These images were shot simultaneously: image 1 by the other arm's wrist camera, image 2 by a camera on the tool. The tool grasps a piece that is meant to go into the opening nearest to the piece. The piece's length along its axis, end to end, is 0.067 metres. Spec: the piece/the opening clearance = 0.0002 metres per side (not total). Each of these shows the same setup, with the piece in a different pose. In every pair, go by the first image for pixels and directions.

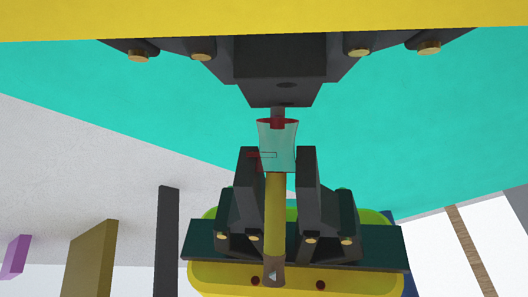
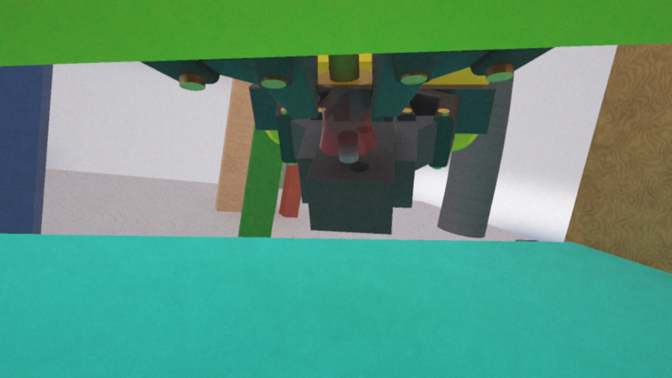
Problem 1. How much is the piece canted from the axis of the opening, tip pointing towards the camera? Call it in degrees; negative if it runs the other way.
0

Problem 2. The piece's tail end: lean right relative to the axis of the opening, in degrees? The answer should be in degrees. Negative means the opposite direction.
-2

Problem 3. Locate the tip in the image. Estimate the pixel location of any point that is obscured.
[277, 107]

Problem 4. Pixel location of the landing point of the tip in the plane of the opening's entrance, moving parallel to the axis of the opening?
[277, 103]

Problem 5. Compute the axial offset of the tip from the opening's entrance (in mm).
1.7

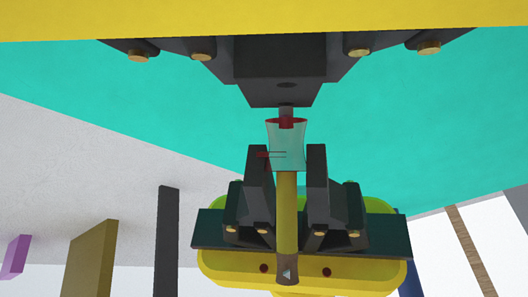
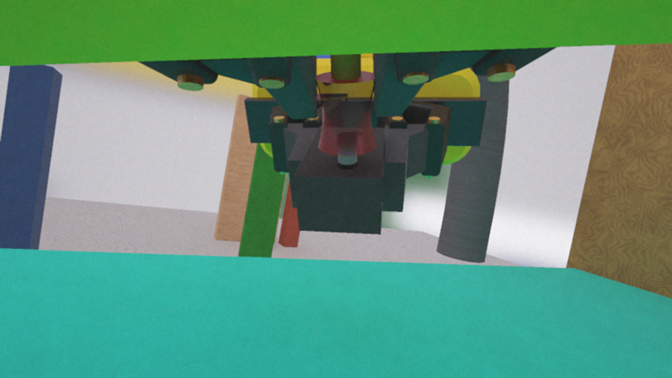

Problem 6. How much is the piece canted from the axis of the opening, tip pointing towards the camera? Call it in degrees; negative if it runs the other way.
0

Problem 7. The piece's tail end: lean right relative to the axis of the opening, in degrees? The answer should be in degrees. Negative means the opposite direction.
0

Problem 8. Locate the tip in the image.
[285, 107]

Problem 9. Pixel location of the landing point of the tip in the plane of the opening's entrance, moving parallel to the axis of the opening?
[285, 103]

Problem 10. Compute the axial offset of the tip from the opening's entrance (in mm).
1.4

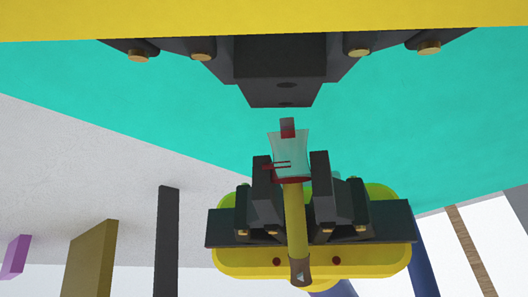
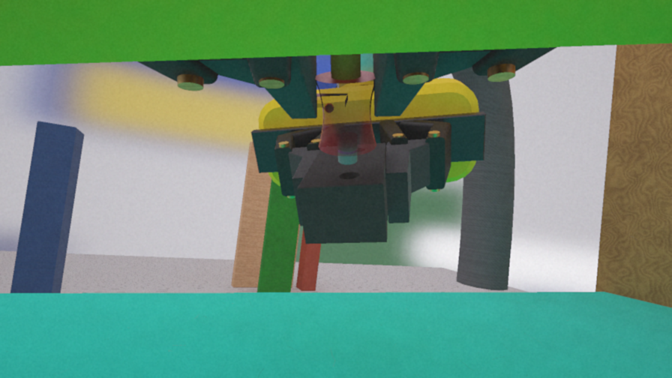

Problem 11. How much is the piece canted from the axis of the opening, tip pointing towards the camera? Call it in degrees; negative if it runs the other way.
6

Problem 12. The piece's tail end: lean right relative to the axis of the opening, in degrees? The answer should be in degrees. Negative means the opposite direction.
5

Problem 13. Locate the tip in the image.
[286, 117]

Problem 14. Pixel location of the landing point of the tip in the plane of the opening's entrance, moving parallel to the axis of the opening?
[286, 104]

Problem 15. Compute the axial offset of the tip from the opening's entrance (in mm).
5.3
